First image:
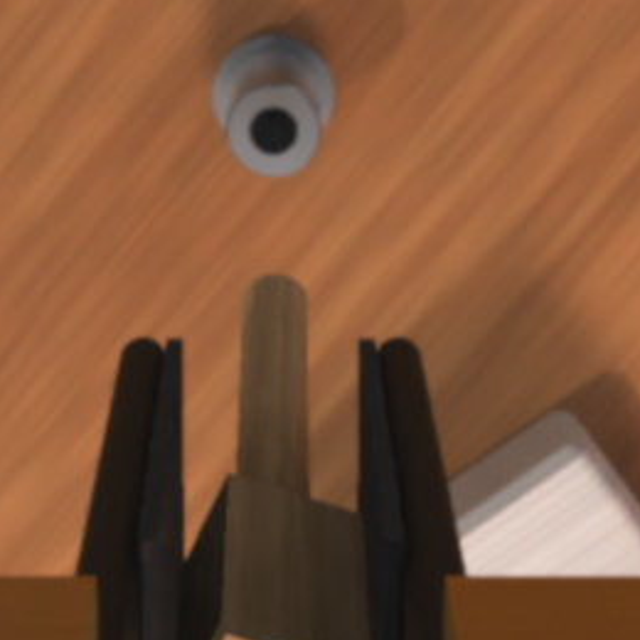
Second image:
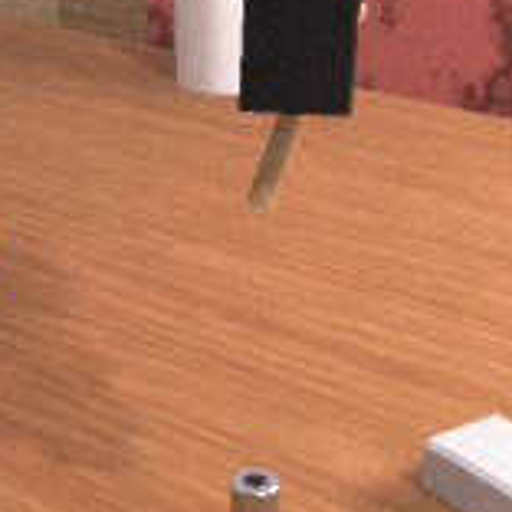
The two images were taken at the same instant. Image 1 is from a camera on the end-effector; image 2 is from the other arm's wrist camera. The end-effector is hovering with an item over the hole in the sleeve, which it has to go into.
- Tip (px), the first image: [275, 300]
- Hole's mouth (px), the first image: [273, 131]
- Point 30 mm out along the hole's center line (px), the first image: [274, 198]
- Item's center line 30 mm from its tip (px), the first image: [271, 571]
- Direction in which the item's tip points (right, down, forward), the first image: [0.01, -0.43, 0.90]
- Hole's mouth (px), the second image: [255, 480]
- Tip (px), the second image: [259, 204]
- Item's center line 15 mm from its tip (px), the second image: [285, 132]
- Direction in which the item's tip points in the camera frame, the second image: [-0.32, 0.81, 0.49]
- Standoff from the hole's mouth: 62.3 mm
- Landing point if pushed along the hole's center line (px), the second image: [255, 480]
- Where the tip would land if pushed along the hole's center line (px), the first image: [273, 131]
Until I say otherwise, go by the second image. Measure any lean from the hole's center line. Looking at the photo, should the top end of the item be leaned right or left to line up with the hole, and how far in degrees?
Left, 18.5°
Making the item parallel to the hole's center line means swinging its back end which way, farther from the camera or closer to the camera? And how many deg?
Farther, 0.9°
